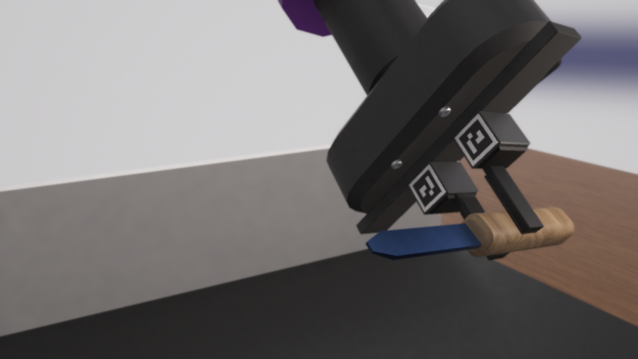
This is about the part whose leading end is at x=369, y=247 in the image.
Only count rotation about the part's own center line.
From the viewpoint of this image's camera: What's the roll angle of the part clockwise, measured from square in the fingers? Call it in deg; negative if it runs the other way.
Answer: -8
